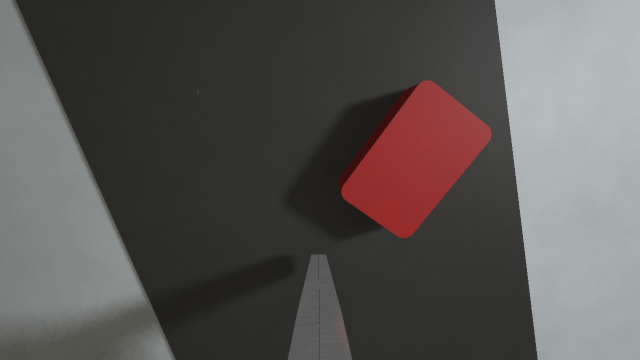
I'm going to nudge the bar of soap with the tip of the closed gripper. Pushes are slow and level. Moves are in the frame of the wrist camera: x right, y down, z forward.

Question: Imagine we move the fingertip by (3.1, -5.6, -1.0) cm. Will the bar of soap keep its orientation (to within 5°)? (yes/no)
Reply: no
